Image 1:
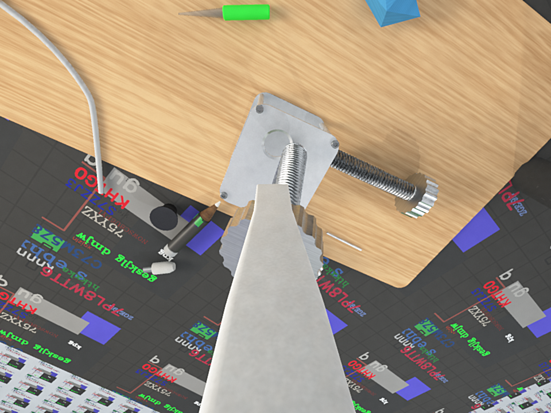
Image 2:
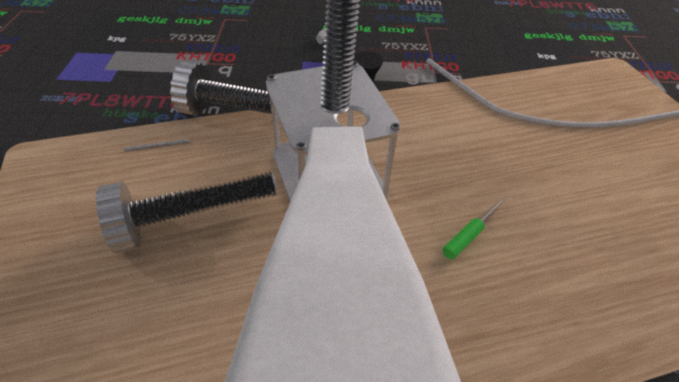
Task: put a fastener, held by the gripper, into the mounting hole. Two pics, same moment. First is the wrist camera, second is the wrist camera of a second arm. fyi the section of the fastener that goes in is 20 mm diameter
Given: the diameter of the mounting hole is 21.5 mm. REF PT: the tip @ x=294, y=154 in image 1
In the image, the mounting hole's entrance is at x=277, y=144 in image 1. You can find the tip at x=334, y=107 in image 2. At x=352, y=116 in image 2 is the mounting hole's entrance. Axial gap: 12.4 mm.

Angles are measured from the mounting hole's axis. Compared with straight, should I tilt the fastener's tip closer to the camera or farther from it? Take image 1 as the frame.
Farther from the camera.
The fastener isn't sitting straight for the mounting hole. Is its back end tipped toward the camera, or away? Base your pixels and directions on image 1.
Away
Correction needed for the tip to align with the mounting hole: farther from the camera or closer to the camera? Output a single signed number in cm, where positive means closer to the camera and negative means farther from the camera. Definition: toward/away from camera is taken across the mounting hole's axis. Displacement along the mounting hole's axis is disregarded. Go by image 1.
0.60
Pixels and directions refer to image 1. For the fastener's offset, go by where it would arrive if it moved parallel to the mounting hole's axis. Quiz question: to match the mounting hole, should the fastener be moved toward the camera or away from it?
Toward it
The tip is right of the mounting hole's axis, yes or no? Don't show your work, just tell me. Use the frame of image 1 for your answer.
Yes
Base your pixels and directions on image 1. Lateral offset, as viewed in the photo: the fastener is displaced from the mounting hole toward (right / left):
Right
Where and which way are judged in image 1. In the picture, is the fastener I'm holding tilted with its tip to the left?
No
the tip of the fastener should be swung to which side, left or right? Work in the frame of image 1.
left
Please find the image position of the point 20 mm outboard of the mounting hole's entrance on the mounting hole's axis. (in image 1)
x=277, y=152
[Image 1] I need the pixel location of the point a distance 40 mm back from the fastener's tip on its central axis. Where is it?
x=289, y=178
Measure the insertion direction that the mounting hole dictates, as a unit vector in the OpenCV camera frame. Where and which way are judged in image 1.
[-0.02, -0.47, 0.88]
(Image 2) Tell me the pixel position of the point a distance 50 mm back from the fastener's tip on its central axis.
x=340, y=32
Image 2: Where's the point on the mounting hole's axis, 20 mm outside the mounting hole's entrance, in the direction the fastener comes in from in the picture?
x=353, y=92
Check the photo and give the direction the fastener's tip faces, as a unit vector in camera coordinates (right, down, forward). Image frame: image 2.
[-0.08, 0.80, 0.59]
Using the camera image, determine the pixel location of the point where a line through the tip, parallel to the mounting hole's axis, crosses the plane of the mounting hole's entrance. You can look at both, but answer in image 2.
x=334, y=122
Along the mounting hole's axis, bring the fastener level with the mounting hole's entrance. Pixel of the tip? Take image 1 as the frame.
x=293, y=149
